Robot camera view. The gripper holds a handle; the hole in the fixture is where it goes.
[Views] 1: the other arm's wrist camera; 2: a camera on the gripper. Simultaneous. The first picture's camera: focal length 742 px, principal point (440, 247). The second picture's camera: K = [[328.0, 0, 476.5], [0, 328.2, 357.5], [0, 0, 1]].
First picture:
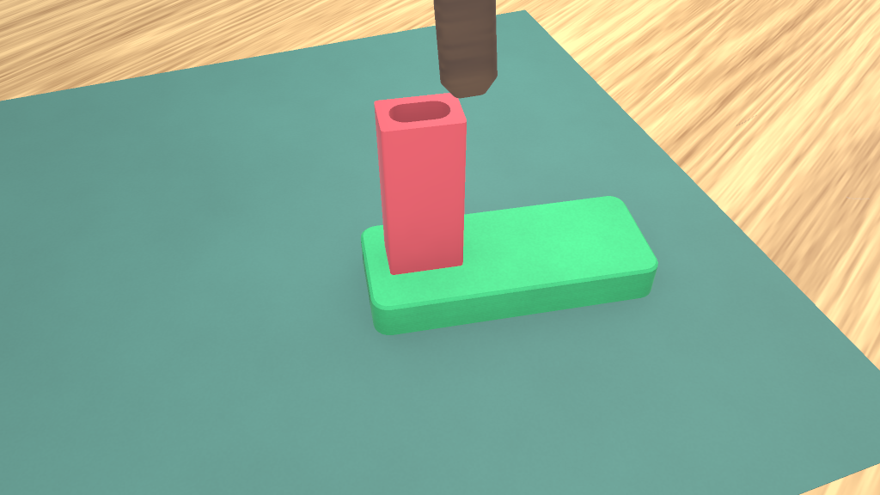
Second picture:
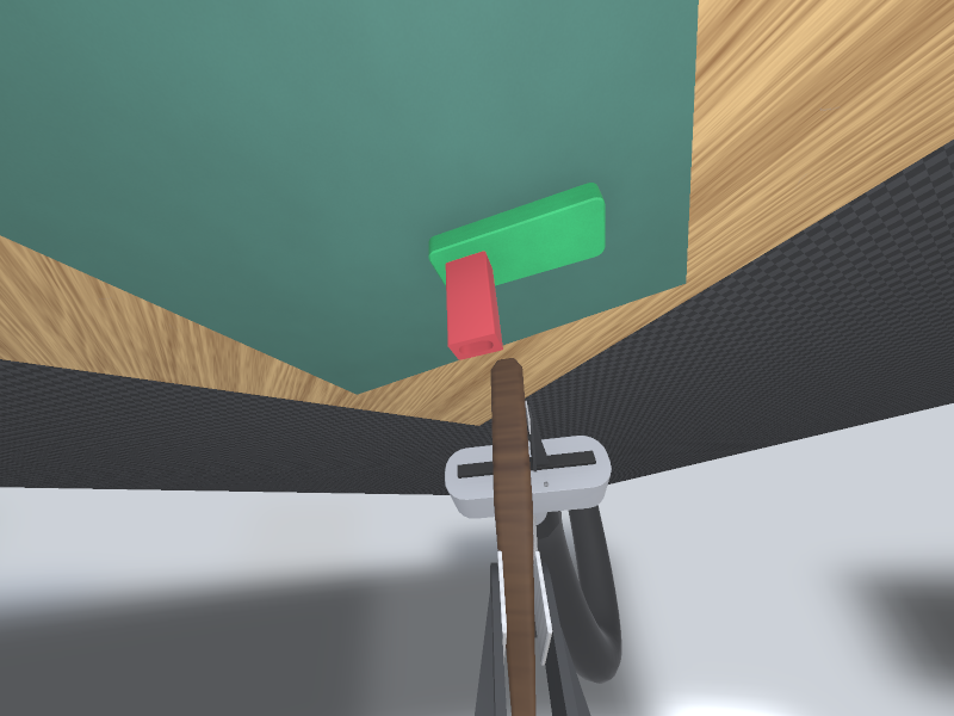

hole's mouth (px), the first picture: (419, 111)
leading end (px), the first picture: (469, 92)
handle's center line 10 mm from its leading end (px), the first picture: (467, 55)
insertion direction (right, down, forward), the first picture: [0.00, 0.73, 0.69]
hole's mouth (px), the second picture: (476, 347)
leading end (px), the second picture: (506, 360)
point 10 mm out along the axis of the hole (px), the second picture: (477, 367)
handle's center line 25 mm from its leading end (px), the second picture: (508, 416)
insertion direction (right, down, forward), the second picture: [-0.07, -0.86, 0.51]
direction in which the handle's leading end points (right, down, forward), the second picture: [0.00, -0.87, 0.49]
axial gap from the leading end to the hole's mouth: 7 mm
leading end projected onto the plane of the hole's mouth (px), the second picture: (504, 347)
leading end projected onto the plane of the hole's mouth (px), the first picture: (468, 117)
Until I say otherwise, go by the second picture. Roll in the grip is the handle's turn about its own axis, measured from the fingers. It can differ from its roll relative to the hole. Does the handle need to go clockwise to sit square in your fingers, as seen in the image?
Yes
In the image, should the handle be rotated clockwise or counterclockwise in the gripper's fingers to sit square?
clockwise
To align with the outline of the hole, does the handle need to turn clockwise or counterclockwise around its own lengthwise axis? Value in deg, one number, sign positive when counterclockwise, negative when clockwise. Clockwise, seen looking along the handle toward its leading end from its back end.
1
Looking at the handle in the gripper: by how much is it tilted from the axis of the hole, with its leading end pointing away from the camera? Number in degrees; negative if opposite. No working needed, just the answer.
-1
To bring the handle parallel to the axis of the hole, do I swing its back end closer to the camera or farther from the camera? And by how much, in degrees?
1° closer
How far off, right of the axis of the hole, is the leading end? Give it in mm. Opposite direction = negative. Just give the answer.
12
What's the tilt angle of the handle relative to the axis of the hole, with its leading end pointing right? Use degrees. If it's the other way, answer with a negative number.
4
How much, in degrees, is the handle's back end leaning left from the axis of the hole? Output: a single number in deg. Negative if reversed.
4
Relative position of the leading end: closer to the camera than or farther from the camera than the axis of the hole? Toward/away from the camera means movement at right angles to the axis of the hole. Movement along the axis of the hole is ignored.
farther
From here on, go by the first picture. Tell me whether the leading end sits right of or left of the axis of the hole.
right
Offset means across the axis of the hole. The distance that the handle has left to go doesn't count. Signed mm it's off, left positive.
-12 mm
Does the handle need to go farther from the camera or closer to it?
Farther from the camera, by 3 mm.
